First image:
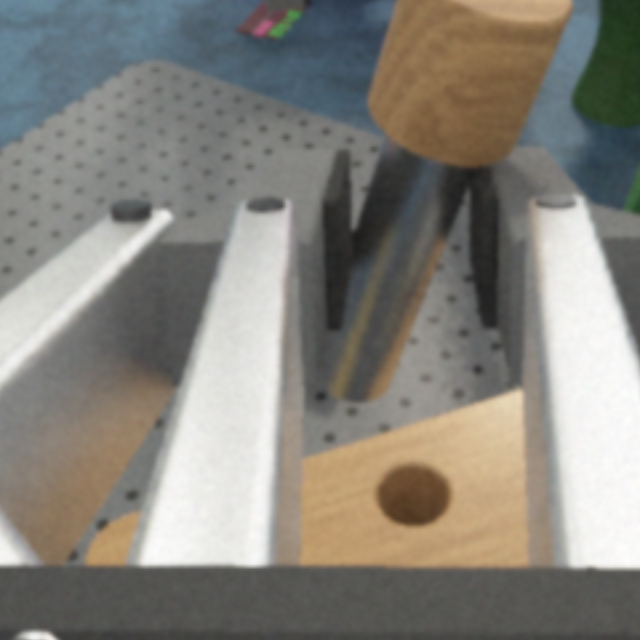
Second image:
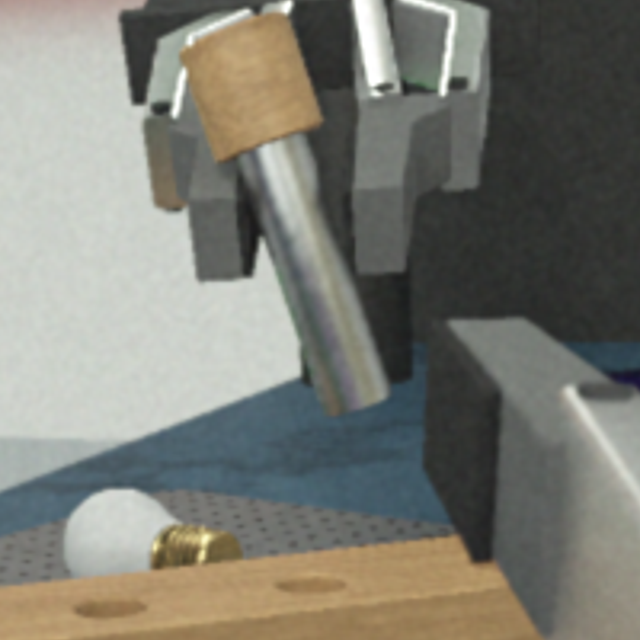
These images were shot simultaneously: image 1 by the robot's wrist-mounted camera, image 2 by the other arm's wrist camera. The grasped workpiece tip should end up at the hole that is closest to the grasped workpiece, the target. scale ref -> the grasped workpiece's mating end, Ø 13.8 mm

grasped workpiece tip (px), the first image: (351, 371)
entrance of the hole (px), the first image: (413, 494)
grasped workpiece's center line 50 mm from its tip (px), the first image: (437, 134)
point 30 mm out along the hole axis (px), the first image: (412, 389)
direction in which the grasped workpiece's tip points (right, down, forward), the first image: [-0.25, 0.73, 0.63]
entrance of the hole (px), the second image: (312, 583)
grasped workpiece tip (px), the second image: (358, 404)
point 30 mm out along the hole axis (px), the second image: (305, 435)
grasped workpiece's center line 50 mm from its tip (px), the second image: (273, 156)
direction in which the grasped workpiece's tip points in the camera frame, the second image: [0.34, 0.93, 0.13]
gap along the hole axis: 35.7 mm
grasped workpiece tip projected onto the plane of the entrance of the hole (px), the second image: (364, 581)
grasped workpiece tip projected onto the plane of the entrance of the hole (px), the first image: (359, 498)

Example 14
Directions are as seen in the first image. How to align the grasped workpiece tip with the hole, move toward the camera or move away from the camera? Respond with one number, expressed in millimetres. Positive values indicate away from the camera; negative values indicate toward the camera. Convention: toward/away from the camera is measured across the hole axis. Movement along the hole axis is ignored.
0.6

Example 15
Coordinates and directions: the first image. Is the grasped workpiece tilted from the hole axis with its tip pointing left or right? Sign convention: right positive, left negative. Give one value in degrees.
-16

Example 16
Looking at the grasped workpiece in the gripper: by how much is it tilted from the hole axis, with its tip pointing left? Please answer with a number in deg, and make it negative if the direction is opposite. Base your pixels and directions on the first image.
16
